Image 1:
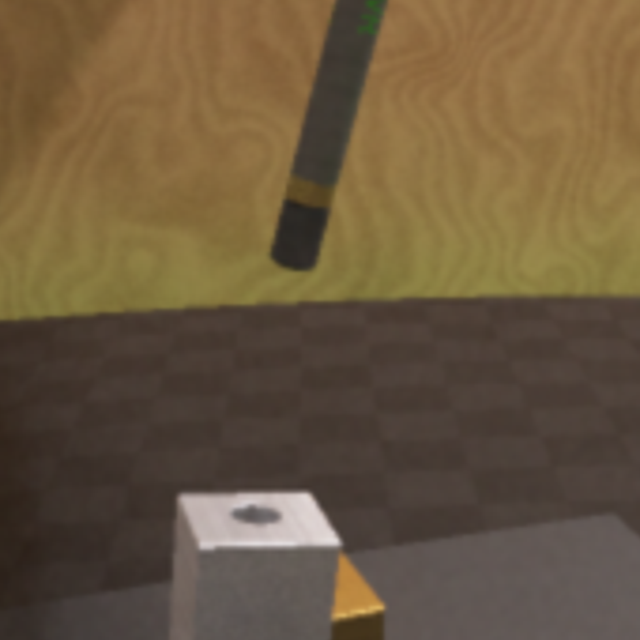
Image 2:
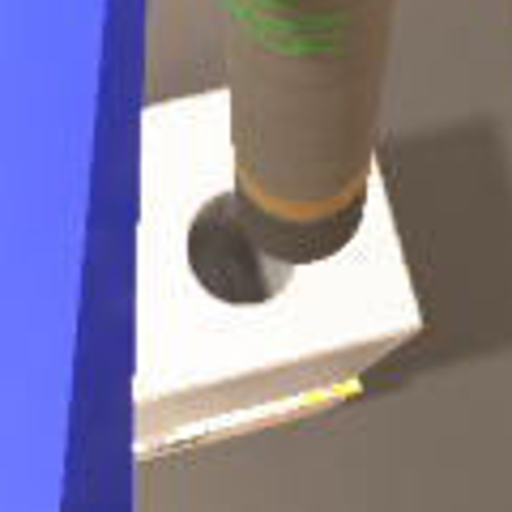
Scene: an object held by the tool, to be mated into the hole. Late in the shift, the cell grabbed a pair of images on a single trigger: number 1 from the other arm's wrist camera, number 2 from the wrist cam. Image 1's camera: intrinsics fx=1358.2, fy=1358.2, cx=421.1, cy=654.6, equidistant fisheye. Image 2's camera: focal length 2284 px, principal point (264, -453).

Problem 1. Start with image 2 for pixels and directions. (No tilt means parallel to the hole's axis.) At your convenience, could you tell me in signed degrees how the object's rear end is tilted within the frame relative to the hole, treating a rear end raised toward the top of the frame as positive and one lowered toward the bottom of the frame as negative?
+3.6°

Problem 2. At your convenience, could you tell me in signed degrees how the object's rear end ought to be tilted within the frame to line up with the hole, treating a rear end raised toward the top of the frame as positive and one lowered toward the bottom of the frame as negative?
-3.6°

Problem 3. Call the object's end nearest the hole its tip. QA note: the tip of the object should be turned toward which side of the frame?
Left

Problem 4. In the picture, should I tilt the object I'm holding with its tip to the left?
Yes

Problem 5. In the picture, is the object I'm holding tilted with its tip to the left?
No

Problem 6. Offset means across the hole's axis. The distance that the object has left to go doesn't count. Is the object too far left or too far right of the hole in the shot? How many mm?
Left, 3 mm

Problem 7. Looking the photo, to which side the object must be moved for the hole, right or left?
Right

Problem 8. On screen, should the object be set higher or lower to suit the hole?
higher

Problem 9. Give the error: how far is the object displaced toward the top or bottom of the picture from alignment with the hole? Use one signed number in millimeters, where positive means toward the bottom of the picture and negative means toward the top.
+6 mm
